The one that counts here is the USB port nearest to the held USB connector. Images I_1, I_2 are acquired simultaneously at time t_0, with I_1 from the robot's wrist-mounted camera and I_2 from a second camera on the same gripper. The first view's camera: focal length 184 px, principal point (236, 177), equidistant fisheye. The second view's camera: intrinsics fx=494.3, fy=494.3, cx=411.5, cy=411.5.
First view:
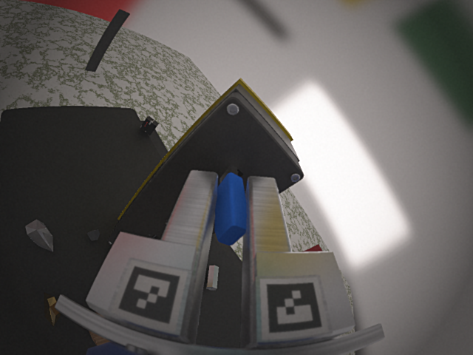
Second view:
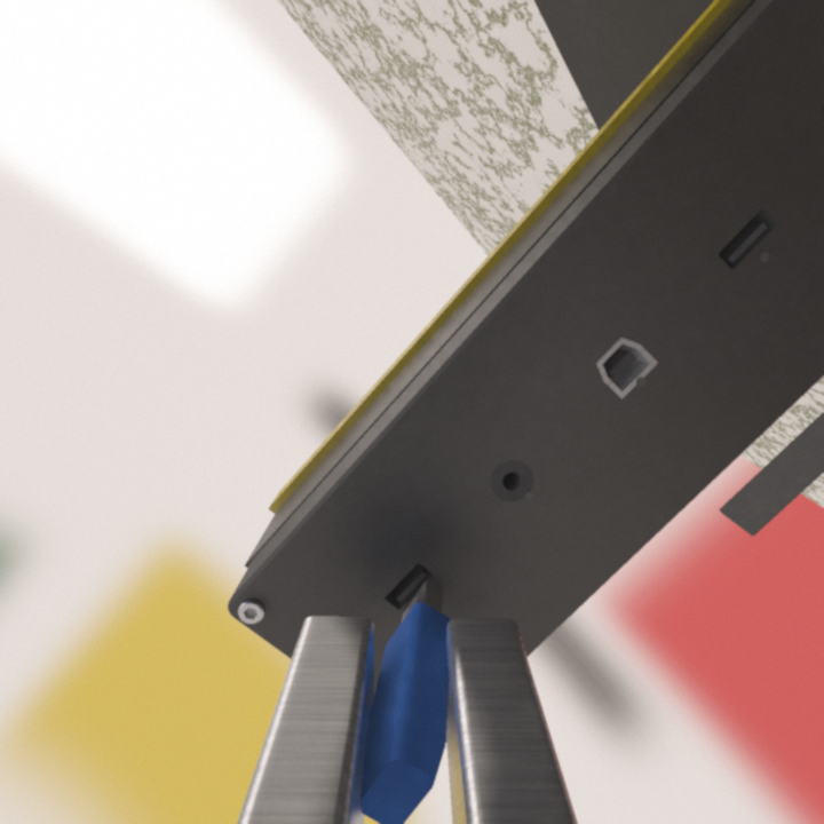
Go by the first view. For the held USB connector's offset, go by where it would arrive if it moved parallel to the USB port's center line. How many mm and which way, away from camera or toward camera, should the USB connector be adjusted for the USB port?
2.9 mm away from the camera.

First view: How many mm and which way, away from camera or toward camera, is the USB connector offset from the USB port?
2.9 mm toward the camera.

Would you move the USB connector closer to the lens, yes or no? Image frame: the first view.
No

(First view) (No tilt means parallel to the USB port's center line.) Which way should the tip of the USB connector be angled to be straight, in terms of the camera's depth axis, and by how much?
Toward the camera, 1.9°

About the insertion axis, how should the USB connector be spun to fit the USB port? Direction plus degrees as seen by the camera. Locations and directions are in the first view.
CW 11.7°

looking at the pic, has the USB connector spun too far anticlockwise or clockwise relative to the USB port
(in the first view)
anticlockwise

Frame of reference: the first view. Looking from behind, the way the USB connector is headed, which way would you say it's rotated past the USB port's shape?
Counterclockwise.

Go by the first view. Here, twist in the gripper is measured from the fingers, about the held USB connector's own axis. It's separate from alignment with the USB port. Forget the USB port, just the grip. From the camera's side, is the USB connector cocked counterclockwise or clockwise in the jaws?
clockwise

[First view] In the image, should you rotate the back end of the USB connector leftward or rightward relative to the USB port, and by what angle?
Leftward, 7.6°

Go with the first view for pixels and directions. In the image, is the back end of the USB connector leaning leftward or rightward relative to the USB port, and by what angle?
Rightward, 7.6°

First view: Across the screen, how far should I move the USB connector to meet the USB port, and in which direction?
3.6 mm to the right
